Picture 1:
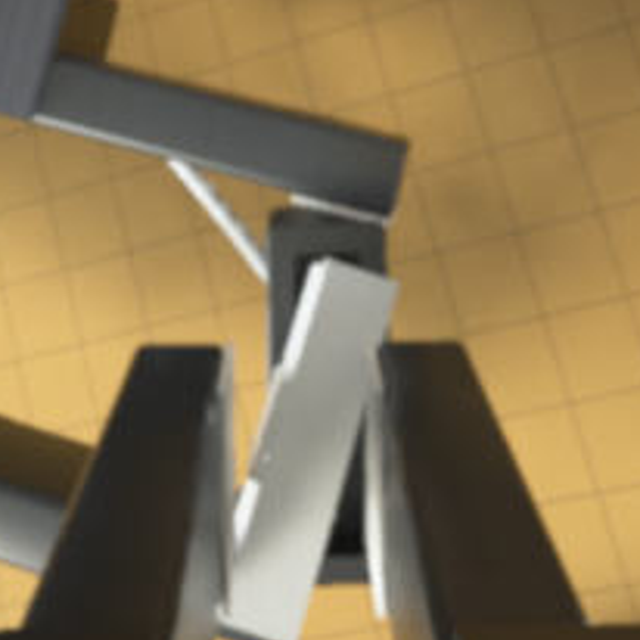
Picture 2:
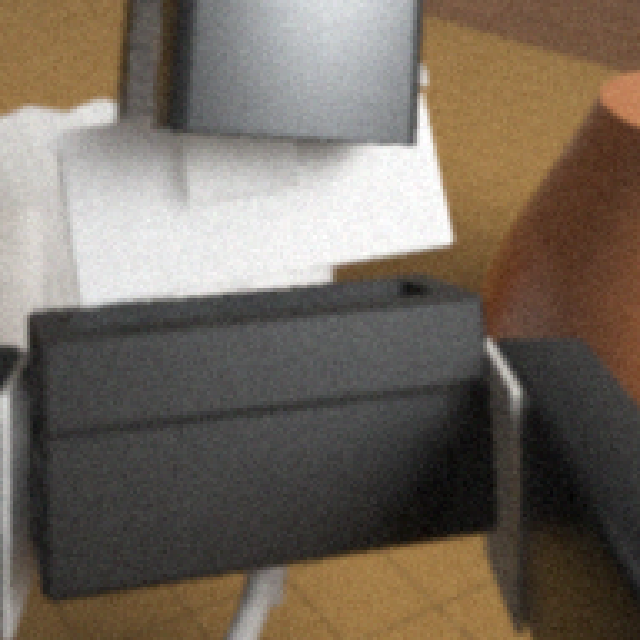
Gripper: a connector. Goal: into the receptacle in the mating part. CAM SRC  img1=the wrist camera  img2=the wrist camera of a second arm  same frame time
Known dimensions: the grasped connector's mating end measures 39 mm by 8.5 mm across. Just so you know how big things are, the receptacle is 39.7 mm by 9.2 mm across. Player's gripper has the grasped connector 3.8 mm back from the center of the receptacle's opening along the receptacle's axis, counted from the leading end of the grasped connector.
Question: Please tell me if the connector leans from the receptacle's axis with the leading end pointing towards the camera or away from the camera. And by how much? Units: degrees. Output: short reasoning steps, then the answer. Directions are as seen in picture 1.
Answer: Leading end at (300, 416)
10 mm back along its center line: (306, 431)
If it were straight, that would be at (300, 441)
The difference has a component of 9.6 px towards the camera
At about 8.54 px/mm, that's 9.6 / 8.54 = 1.1 mm
Its tail end leans asin(1.1 / 10) = 6° that way, so its leading end points away from the camera
=> Away, 6 deg
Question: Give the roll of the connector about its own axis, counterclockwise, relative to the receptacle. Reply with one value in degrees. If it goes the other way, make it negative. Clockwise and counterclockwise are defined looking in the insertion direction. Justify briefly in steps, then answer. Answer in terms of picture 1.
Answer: Across its leading end, its midline runs from (270, 405) to (331, 426)
Matched to the receptacle, that would run from (268, 417) to (332, 415)
So it's rolled about 19° clockwise
=> -19
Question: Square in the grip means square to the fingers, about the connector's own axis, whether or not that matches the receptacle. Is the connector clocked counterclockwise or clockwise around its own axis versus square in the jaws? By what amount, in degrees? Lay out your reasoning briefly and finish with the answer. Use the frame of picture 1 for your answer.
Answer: Across its leading end, its midline runs from (270, 405) to (331, 426)
Square in the fingers, that would run from (268, 417) to (332, 415)
So it's rolled about 19° clockwise
=> Clockwise, 19 deg
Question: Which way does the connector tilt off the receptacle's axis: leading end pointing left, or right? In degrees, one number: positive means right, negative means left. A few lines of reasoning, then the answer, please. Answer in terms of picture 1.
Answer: Leading end at (300, 416)
10 mm back along its center line: (306, 431)
If it were straight, that would be at (300, 441)
The difference has a component of 6.0 px right
At about 8.14 px/mm, that's 6.0 / 8.14 = 0.7 mm
Its tail end leans asin(0.7 / 10) = 4° that way, so its leading end points left
=> -4
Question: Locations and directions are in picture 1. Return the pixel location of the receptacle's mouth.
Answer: (329, 402)
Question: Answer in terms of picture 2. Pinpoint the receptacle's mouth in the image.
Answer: (252, 303)
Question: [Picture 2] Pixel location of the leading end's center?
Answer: (266, 271)
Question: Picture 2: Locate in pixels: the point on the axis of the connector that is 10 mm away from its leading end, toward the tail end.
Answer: (249, 176)
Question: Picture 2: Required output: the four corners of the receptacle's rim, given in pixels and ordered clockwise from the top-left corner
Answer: (64, 313), (407, 280), (439, 293), (71, 330)
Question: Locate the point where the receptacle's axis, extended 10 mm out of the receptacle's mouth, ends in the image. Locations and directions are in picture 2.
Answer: (247, 209)
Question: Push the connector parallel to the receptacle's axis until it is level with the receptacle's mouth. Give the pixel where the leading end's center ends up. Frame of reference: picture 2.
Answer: (268, 309)
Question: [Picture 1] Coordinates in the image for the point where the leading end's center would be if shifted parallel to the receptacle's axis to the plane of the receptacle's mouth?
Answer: (300, 407)
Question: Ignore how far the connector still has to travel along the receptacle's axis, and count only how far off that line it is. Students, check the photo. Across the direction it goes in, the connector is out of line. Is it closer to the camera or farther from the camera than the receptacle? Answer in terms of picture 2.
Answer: Closer
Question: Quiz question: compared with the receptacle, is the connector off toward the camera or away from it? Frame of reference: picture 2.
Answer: Toward it
